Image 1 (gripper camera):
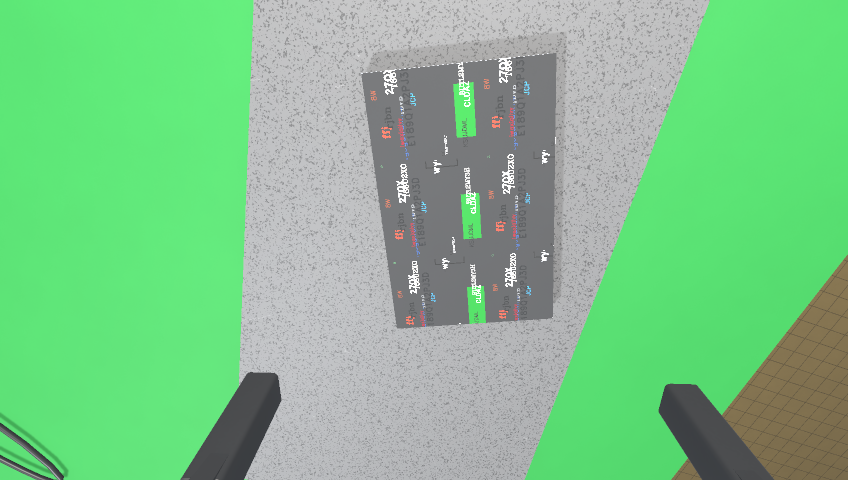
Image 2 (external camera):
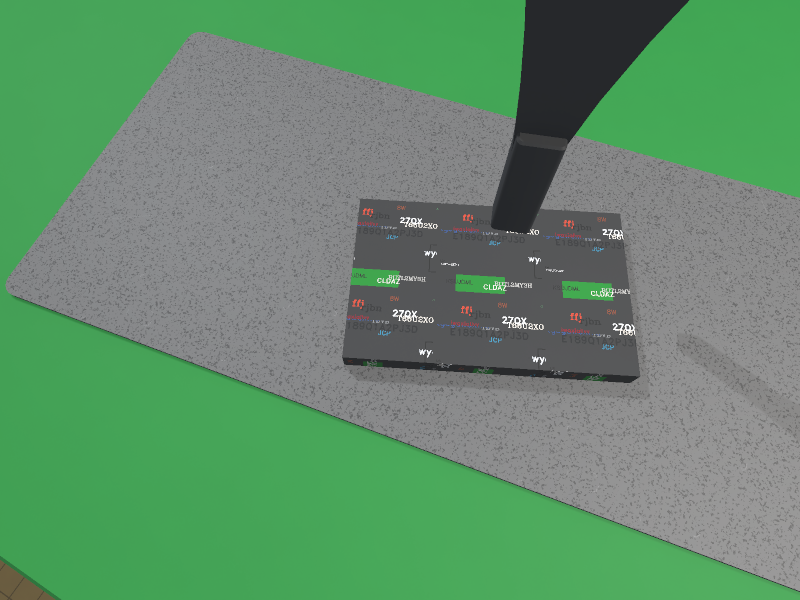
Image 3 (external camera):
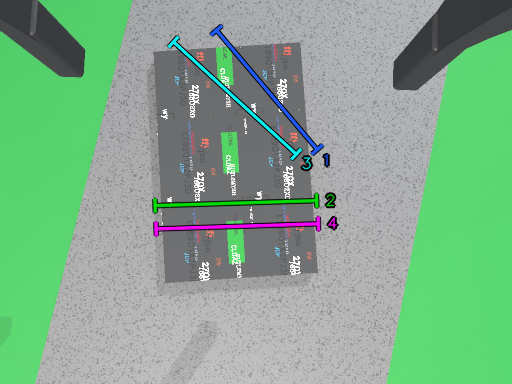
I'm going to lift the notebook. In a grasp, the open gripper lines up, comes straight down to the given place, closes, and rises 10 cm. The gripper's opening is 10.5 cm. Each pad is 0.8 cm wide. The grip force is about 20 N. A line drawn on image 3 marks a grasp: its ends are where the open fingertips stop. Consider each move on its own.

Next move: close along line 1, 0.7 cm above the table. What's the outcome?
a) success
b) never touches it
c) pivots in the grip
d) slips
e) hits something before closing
d

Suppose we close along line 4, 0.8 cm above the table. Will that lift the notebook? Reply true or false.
true

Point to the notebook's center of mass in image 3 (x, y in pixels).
(234, 161)

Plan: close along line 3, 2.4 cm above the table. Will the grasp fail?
Yes
